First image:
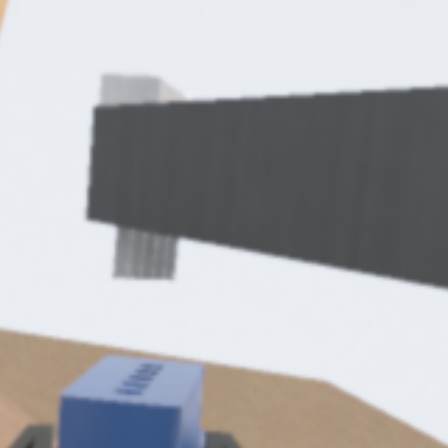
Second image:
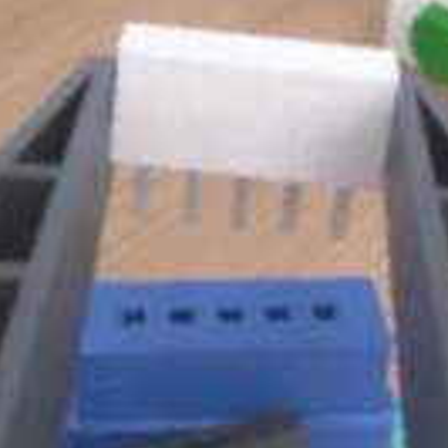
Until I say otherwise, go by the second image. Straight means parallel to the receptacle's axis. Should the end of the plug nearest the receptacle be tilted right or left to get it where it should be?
right

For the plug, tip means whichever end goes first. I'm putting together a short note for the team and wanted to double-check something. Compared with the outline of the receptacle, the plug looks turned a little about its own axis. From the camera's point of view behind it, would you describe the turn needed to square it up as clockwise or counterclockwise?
Counterclockwise

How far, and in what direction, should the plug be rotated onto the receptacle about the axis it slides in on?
8 degrees counterclockwise
